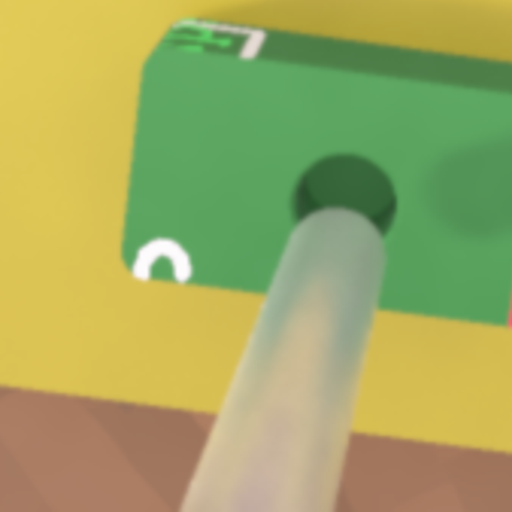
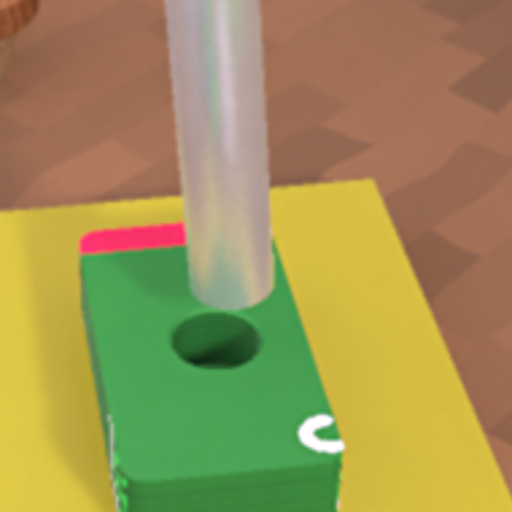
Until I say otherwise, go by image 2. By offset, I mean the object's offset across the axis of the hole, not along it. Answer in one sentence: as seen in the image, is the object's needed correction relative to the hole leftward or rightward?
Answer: Its needed correction is leftward.
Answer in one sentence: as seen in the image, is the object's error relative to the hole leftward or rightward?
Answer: Its error is rightward.
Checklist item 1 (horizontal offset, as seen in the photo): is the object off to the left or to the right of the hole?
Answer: Right
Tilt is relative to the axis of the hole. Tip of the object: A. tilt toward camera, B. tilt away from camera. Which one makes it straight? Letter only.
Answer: A
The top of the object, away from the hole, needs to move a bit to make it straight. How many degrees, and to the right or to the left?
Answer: 4.3° to the right
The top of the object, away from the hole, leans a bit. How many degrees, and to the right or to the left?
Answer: 4.3° to the left
